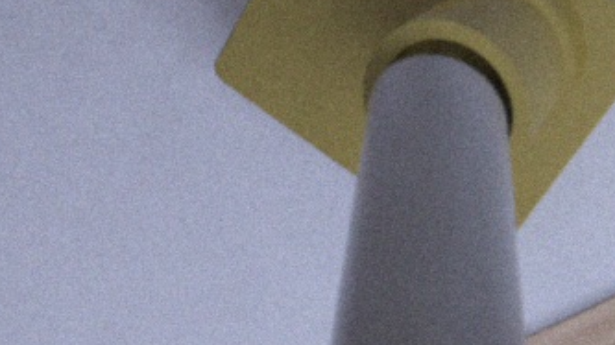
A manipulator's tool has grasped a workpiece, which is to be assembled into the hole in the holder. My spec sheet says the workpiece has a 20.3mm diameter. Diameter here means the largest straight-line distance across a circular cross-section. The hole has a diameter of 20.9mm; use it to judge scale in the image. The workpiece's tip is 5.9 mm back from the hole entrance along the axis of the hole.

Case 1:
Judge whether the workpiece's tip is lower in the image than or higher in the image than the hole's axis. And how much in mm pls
0.0 mm
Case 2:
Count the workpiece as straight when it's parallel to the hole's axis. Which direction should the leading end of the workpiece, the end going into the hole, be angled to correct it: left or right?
right
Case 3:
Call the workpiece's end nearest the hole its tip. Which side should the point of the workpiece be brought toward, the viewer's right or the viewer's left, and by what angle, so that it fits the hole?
The viewer's right, 11°
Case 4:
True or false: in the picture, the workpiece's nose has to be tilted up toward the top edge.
False
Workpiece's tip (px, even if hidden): (438,116)
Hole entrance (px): (447,108)
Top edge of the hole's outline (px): (435,38)
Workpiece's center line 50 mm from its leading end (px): (433,281)
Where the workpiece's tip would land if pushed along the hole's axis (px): (447,107)
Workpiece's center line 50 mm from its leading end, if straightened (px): (333,220)
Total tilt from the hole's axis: 15°
